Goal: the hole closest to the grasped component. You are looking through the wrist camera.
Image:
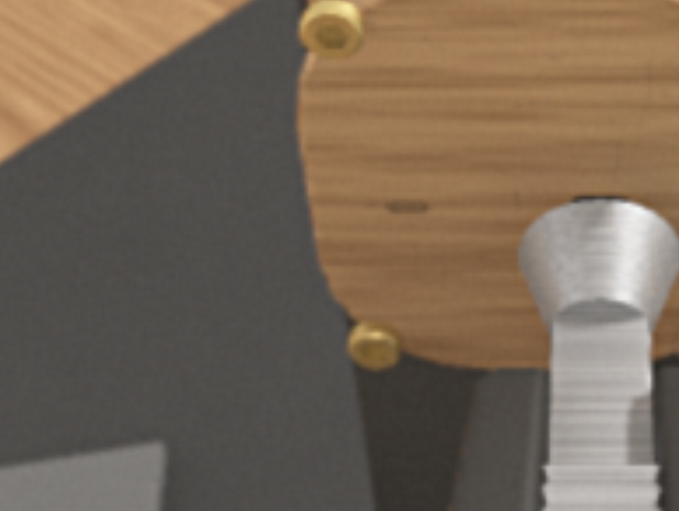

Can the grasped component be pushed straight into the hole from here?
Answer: Yes. It's lined up and straight, so guide it straight in.
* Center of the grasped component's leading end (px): (599, 208)
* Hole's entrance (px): (599, 207)
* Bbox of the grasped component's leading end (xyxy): [571, 199, 627, 216]
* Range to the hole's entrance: 14.6 cm
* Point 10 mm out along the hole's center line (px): (600, 273)
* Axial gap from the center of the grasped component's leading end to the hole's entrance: 0.1 mm
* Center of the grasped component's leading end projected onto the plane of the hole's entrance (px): (599, 207)
